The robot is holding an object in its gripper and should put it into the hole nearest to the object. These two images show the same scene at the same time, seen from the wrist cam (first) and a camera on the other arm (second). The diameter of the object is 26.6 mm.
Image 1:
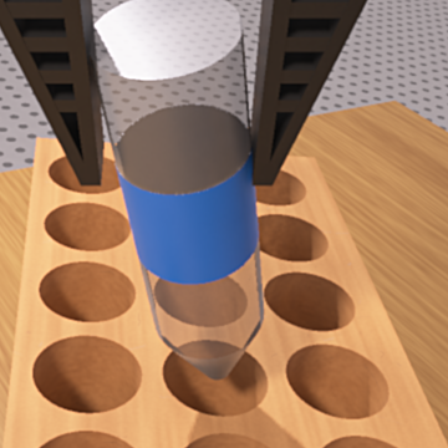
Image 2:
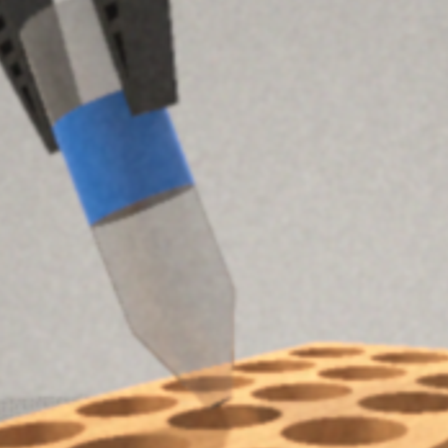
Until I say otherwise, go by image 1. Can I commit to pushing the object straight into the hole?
No. Swing the object's top 11.9° right and 14.7° to the far side, pivoting on its lower end. Shift the object 0.11 cm to the far side. Then slide it straight in.
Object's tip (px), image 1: (217,369)
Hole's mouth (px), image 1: (215,376)
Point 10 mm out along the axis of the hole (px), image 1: (221,348)
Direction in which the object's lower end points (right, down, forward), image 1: [0.13, 0.68, 0.73]
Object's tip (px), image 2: (220,403)
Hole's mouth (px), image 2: (224,416)
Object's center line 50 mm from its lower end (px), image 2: (143,207)
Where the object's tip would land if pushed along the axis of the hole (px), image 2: (221,417)
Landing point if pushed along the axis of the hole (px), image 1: (215,379)
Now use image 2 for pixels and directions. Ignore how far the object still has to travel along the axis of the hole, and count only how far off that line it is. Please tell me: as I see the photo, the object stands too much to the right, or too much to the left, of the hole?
Too much to the left
